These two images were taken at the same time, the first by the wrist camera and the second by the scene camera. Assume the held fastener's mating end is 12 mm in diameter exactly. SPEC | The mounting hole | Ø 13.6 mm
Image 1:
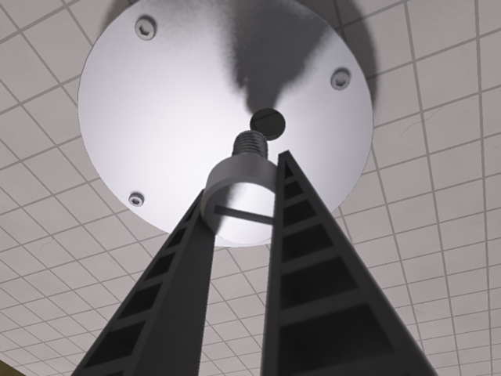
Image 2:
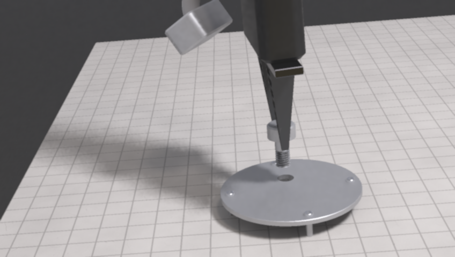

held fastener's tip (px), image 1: [250, 144]
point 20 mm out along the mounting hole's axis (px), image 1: [267, 152]
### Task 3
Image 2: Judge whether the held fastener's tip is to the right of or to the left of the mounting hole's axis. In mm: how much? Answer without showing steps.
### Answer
1.4 mm left
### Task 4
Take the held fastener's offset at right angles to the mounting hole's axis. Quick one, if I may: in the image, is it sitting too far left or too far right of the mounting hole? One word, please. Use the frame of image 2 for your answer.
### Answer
left
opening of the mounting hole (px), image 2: [285, 177]
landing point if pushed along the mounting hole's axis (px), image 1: [252, 126]
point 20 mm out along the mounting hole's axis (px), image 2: [284, 155]
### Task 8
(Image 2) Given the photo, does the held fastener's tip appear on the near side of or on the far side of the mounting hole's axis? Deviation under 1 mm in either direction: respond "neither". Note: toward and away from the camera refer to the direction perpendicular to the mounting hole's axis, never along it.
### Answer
near side
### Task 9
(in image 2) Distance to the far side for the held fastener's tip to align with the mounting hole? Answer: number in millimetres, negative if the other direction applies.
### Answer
5.5
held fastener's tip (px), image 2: [283, 165]
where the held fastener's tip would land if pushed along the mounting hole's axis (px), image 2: [284, 180]
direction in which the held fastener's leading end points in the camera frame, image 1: [0.04, -0.58, 0.81]
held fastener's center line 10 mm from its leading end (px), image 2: [282, 153]
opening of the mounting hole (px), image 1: [267, 125]
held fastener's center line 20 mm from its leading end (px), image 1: [247, 178]
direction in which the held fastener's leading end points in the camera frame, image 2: [0.08, 0.93, 0.37]
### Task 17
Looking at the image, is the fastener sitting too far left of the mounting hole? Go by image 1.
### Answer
Yes
